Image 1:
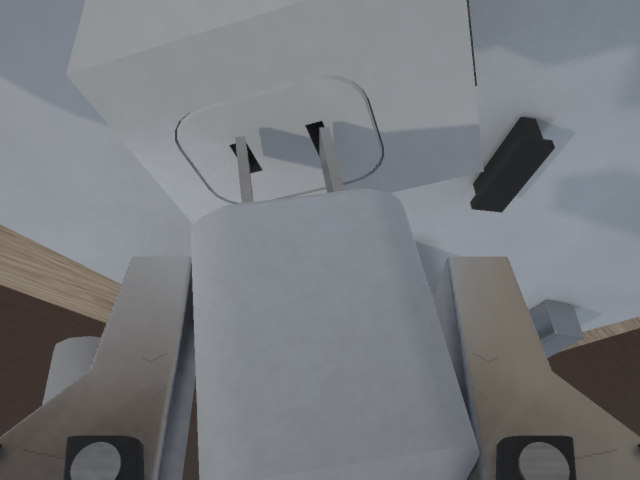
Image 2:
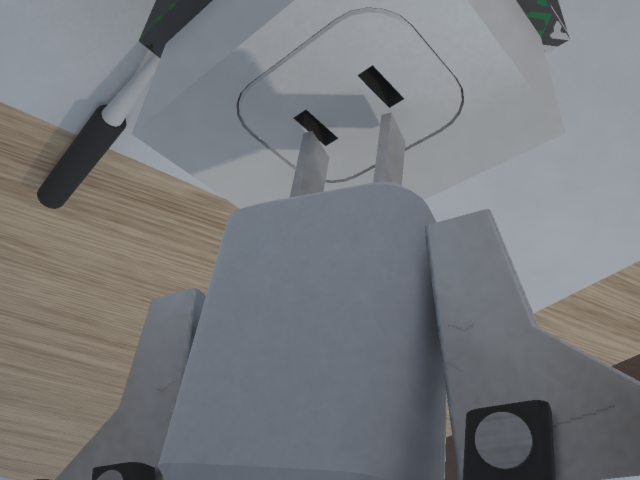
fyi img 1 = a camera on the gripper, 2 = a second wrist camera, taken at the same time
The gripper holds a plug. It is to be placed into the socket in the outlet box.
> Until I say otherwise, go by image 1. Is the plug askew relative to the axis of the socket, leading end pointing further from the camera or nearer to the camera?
Further
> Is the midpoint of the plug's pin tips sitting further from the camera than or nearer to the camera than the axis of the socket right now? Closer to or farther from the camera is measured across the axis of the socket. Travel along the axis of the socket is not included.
Nearer
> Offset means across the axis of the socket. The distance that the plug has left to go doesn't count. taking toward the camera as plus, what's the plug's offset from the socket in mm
+3.4 mm
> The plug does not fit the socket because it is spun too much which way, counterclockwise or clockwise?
clockwise
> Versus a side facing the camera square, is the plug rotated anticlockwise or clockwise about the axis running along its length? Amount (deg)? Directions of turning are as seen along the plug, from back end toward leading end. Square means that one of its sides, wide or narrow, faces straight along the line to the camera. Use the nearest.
4° clockwise
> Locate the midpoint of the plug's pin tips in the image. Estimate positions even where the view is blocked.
[283, 145]
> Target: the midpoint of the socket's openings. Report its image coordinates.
[282, 148]
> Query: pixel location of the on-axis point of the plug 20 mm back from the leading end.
[300, 250]
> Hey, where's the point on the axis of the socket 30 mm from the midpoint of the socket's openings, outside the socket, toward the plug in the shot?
[288, 315]
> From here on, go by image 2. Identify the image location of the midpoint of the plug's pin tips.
[354, 135]
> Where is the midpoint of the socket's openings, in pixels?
[347, 108]
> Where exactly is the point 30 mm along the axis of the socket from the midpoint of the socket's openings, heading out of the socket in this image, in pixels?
[336, 276]
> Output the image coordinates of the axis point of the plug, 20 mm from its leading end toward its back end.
[337, 245]
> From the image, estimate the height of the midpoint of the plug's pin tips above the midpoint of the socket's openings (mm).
2.4
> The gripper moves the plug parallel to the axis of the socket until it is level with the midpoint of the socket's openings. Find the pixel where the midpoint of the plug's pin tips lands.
[354, 124]
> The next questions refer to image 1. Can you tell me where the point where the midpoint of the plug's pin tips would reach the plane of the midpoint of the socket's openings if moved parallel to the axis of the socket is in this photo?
[282, 133]
